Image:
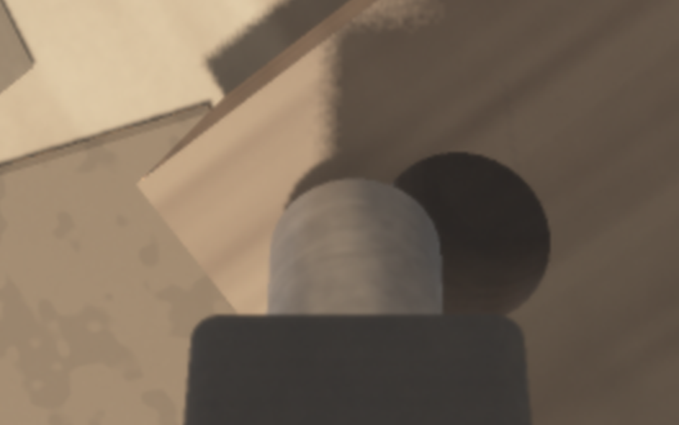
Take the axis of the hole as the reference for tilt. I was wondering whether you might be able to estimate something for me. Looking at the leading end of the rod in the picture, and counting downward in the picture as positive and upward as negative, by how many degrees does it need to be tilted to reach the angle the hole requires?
+12°
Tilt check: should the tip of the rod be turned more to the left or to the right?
right
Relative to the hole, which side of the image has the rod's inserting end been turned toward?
Left
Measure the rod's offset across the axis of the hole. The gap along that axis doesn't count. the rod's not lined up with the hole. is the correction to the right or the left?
to the right
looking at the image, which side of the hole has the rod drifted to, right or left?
left
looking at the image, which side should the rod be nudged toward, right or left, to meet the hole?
right
